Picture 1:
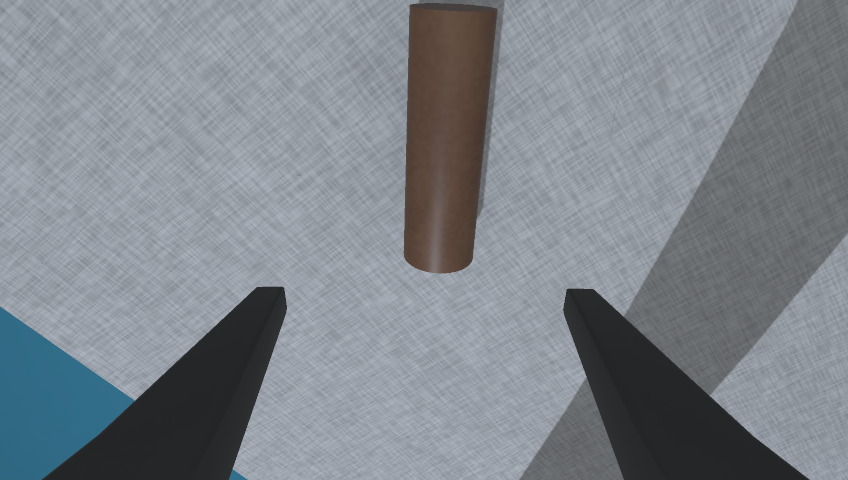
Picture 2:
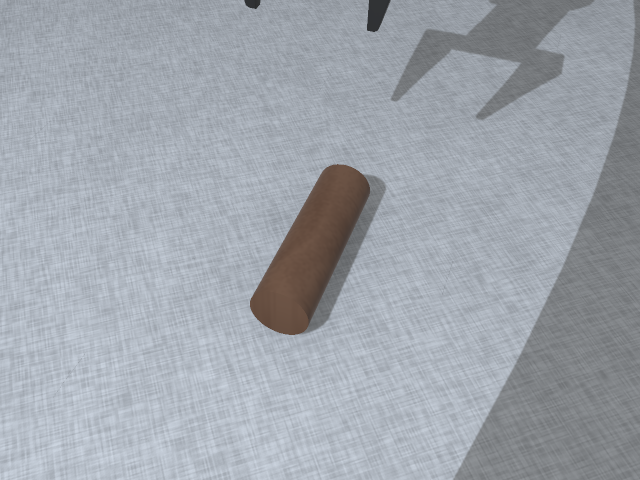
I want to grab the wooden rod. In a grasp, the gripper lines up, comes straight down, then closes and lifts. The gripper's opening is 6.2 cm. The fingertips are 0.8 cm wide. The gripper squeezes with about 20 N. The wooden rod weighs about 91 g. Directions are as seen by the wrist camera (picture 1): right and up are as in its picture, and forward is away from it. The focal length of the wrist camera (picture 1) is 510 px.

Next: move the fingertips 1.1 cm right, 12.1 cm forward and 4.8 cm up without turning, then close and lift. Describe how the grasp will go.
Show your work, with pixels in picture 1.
Open fingertips: (381, 162) and (516, 163)
Their height above the table: 4.5 cm
Way in: clear.
Between the pads: nothing. They close 0.6 cm short of it.
Answer: The fingers miss it, and close on air.
